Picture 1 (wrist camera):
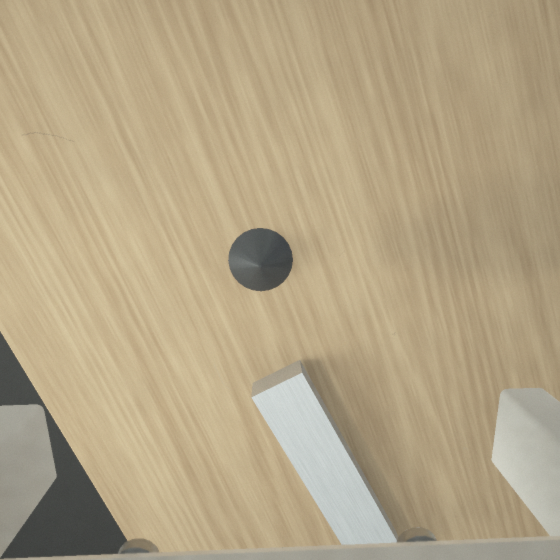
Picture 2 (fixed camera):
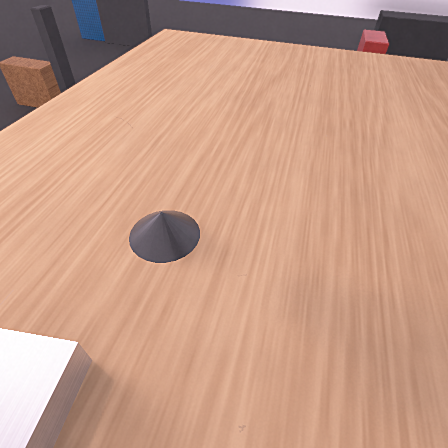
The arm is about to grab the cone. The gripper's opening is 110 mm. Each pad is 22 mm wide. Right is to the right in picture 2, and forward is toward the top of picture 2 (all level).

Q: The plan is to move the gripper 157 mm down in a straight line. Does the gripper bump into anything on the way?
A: No.
